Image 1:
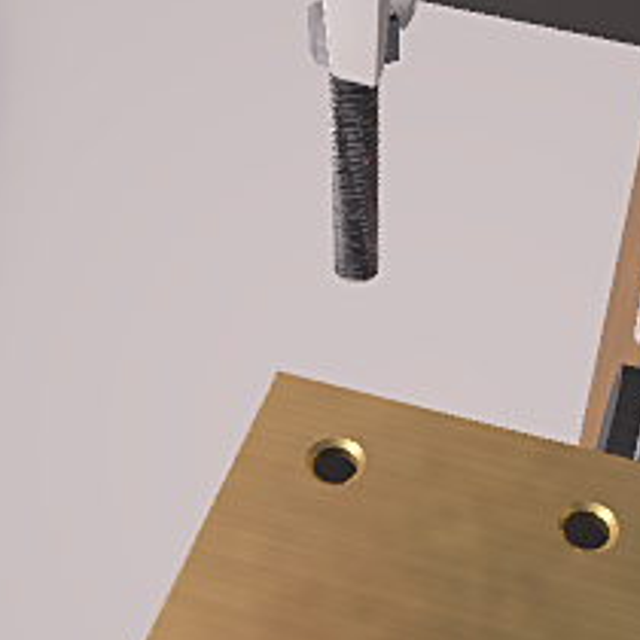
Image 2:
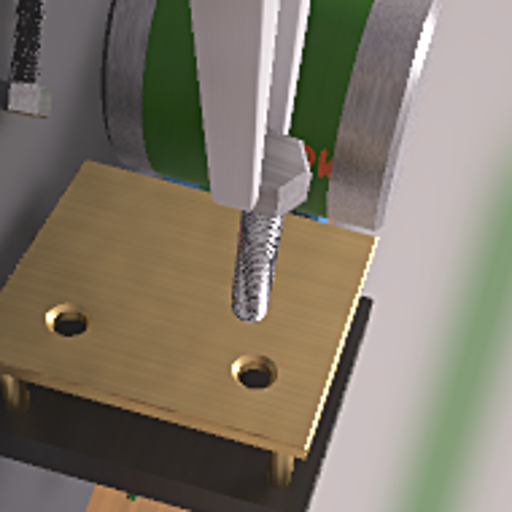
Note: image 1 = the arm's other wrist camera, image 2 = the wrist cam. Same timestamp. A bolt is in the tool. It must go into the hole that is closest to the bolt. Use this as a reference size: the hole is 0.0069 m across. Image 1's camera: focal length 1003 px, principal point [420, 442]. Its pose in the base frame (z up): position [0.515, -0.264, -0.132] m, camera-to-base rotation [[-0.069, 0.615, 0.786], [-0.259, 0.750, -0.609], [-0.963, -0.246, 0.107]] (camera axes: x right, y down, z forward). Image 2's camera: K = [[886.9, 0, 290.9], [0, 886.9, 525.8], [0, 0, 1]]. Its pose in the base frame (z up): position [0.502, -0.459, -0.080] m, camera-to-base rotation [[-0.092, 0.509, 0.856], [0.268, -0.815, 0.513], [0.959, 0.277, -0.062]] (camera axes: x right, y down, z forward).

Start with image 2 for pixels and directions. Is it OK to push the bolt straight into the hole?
No. Tilt the bolt's tail end 2° left and 12° farther from the camera, pivoting on its tip. Move the bolt 1.9 mm right and 10.7 mm farther from the camera. Then guide it straight in.
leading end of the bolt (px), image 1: [356, 271]
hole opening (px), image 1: [335, 461]
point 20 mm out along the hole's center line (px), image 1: [335, 370]
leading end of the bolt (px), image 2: [249, 307]
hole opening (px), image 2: [255, 371]
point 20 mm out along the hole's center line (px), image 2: [261, 295]
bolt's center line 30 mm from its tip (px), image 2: [268, 177]
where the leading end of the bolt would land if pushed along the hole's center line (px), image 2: [241, 414]
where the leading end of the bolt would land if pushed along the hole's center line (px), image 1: [353, 406]

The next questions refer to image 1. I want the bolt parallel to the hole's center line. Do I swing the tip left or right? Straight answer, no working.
left

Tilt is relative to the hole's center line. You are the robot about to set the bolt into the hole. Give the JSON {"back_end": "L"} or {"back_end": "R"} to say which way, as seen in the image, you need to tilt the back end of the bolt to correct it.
{"back_end": "R"}
